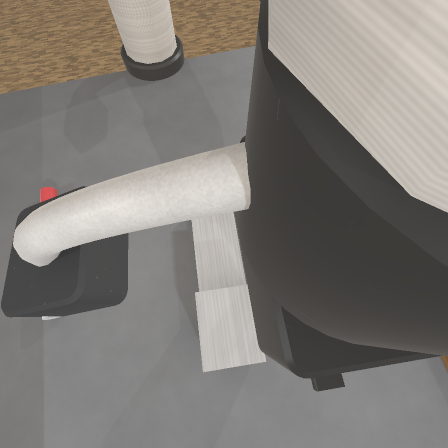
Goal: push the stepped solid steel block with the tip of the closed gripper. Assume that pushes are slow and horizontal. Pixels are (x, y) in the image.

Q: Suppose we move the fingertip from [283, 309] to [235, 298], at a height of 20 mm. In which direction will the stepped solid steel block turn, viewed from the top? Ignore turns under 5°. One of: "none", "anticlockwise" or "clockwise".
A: none
